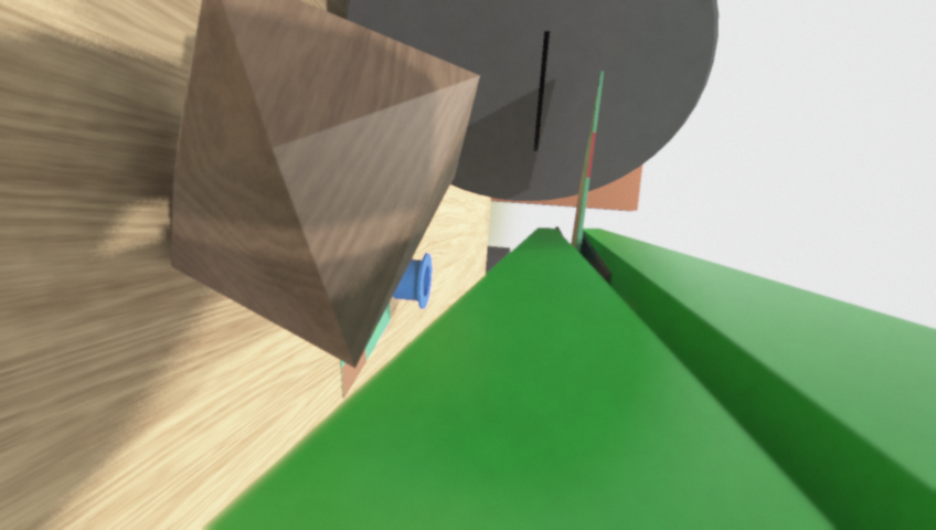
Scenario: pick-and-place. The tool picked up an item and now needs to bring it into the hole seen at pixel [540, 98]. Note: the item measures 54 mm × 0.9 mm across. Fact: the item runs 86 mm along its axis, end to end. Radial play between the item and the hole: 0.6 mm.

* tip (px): (589, 139)
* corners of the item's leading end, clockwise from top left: (600, 74), (603, 75), (580, 192), (578, 192)
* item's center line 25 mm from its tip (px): (583, 179)
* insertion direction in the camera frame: [0.14, -0.81, 0.57]
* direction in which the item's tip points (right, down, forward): [0.25, -0.72, 0.65]
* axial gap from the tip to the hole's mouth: 18.6 mm
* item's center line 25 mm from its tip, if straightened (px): (590, 186)
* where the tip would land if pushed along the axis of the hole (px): (589, 109)
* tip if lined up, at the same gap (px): (538, 127)
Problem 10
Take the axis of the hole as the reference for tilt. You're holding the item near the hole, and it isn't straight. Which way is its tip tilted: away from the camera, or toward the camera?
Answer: away
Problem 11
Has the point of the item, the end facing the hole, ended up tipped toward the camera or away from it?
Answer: Away from it
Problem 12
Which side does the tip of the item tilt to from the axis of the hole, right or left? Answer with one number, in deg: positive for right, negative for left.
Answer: 5
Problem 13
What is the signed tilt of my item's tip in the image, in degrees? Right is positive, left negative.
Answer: 5°
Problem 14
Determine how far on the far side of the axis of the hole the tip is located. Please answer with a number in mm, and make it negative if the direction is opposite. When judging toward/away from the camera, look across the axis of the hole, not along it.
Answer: 6.2
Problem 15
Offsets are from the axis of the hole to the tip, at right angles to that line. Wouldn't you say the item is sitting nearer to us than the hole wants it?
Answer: No
